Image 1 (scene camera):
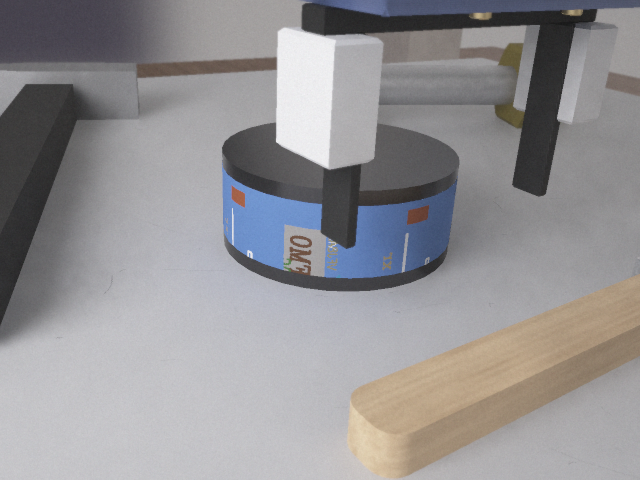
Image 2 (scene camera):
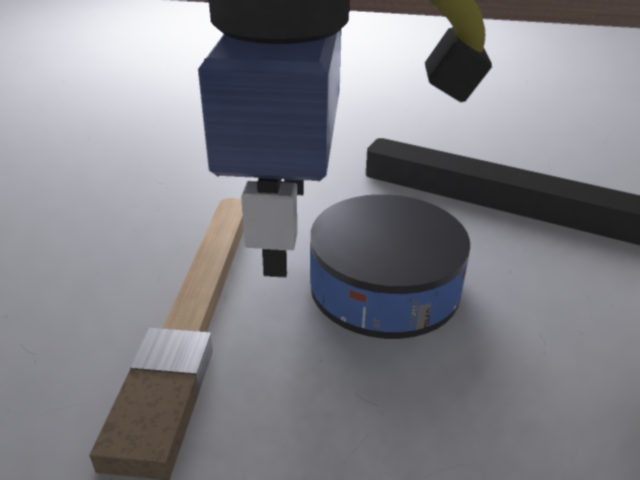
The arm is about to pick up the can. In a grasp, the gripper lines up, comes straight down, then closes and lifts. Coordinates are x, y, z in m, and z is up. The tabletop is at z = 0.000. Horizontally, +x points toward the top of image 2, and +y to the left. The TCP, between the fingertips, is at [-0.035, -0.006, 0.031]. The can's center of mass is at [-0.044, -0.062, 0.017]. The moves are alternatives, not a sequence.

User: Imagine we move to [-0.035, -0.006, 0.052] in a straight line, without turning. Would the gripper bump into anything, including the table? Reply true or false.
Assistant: false

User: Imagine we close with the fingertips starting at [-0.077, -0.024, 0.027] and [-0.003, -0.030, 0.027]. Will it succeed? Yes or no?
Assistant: No
